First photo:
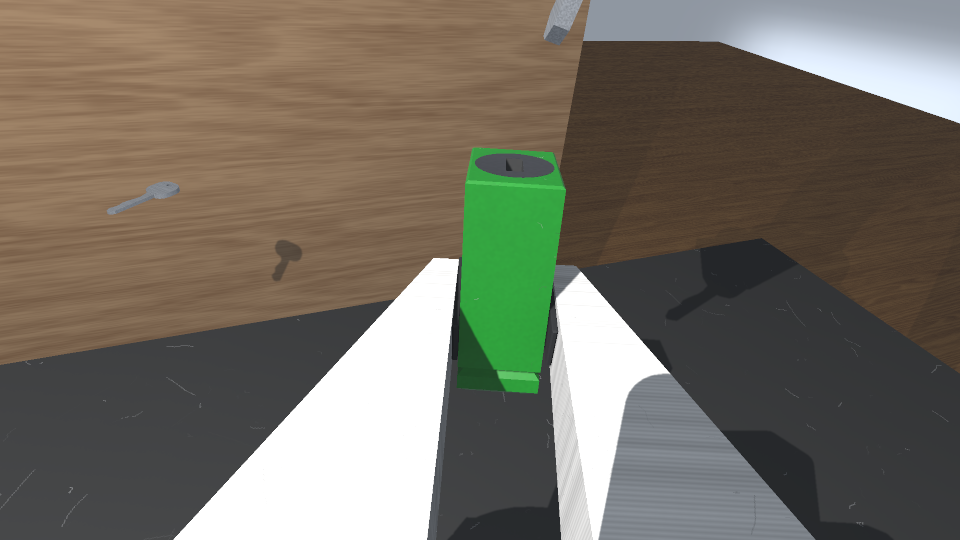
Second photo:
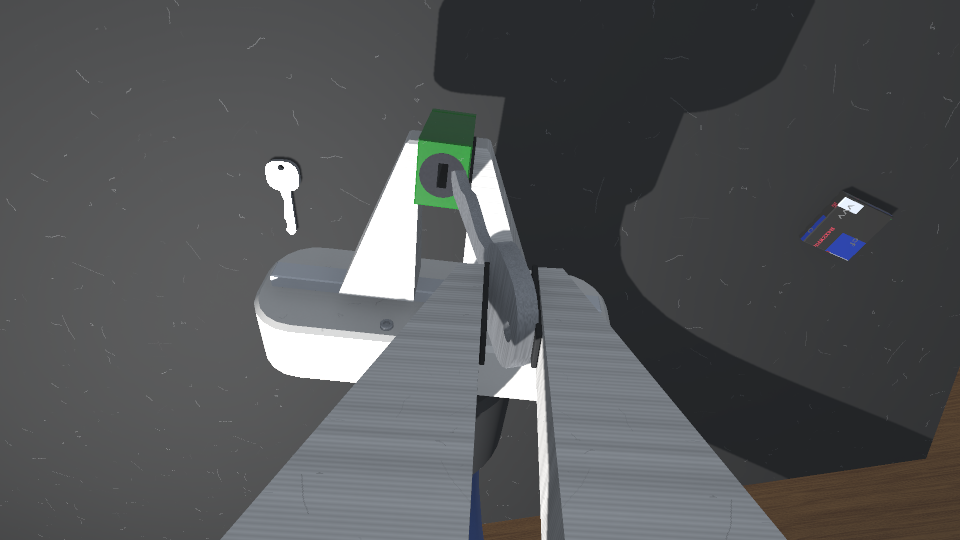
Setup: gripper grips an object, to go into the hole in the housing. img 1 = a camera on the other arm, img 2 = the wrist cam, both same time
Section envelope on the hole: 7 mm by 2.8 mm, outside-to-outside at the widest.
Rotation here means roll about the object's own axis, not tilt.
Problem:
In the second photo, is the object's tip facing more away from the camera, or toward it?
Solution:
Away
